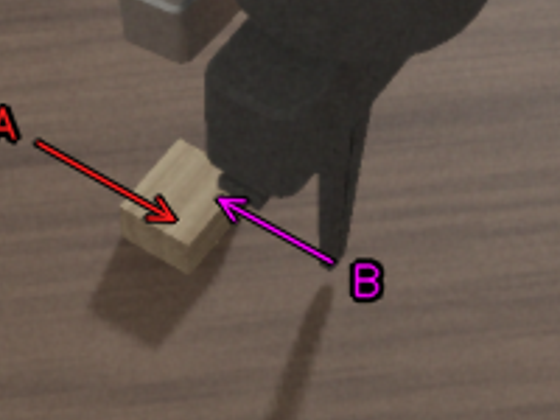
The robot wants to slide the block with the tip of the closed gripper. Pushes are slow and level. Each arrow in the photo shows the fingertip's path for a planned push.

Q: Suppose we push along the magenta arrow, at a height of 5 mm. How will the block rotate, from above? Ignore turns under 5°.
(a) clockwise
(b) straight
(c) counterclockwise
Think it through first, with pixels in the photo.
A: The push goes from (332, 262) to (220, 199).
In the photo, it goes mostly left.
The center of mass is at (184, 206). Projected to the push's height, it's at (184, 212).
The push's line passes above the center of mass.
Pushing left, above the center of mass, turns it counterclockwise.
Answer: c
